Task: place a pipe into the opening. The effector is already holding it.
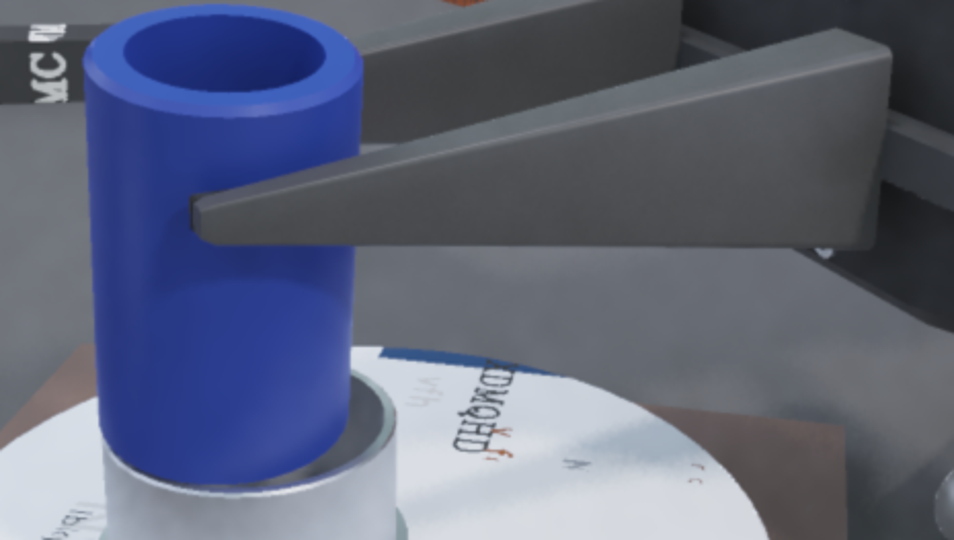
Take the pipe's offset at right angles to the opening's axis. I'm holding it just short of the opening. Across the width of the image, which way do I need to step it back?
To the right.
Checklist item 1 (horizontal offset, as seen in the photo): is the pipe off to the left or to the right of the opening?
Left
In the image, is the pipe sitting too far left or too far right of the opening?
Left
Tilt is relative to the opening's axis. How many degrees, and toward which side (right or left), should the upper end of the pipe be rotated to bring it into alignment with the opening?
2° to the left
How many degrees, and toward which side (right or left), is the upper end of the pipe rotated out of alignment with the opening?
2° to the right
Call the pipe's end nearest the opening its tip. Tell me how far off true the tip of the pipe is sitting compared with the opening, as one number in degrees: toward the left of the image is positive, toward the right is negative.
2°
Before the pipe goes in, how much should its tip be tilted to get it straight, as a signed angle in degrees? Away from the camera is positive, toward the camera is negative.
-6°
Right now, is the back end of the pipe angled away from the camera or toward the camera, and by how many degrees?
Toward the camera, 6 degrees
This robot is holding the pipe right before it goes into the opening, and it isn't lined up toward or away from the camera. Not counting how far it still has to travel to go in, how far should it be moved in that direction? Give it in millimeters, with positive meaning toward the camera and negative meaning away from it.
-1.1 mm
